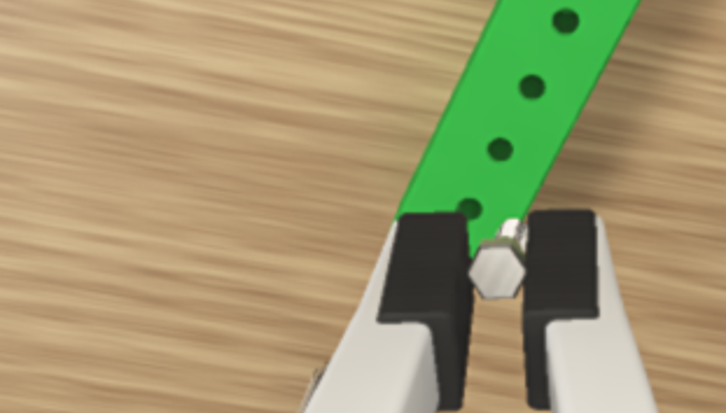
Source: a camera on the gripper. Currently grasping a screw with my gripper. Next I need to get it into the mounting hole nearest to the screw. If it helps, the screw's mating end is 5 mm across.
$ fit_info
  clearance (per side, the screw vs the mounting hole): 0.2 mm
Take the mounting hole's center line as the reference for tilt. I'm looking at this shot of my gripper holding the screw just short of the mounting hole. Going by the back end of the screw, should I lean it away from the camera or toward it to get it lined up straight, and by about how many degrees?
Away from the camera, 15°
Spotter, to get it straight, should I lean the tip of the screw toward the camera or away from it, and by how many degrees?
Toward the camera, 15°
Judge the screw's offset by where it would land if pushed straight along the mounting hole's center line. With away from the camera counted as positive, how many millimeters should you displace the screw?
-2 mm
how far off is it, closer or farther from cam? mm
farther, 2 mm
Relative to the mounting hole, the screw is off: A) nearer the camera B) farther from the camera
B
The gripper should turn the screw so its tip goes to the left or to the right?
So the tip goes to the left.
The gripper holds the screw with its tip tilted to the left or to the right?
The tip is tilted to the right.
